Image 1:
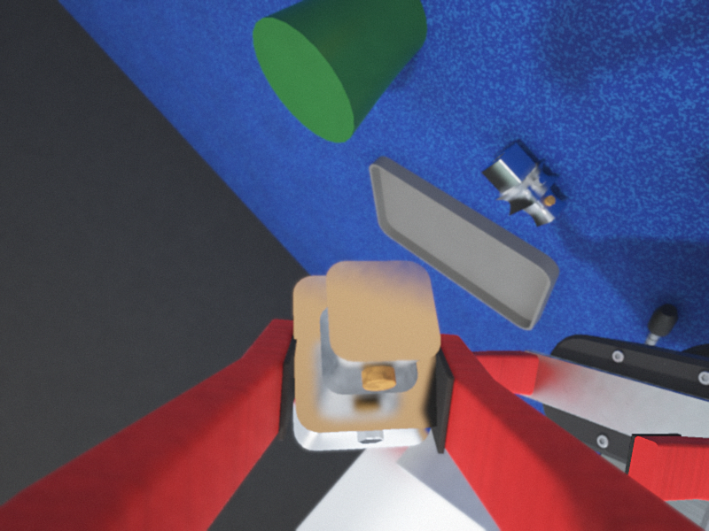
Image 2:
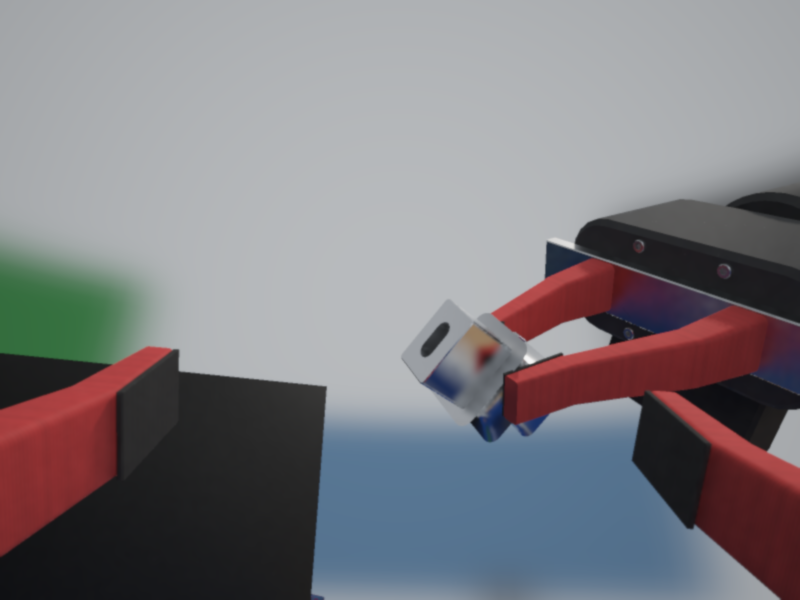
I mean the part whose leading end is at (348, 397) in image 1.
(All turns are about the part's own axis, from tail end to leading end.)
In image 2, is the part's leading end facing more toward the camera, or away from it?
toward
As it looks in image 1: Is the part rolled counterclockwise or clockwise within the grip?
counterclockwise
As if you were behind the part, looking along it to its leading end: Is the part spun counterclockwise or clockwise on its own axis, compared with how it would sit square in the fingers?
counterclockwise
